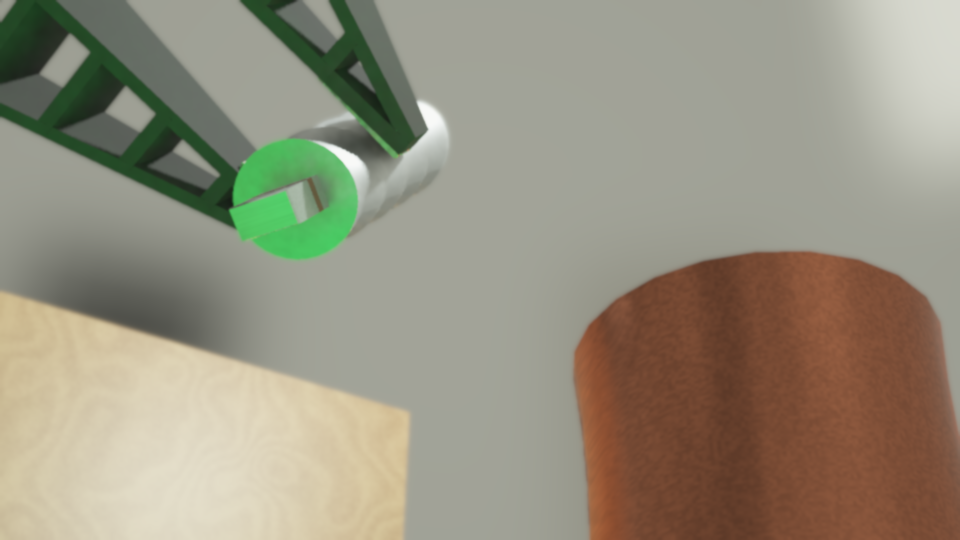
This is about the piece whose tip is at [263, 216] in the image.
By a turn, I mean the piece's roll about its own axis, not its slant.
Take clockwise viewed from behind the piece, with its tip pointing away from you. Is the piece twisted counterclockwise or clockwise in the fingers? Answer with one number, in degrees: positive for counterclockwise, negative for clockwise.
26

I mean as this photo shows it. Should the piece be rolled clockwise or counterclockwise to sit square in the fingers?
Counterclockwise

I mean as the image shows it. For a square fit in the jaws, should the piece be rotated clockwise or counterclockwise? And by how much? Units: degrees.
Counterclockwise, 26°

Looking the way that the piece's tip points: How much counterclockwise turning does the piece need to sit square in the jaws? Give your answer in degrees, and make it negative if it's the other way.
-26
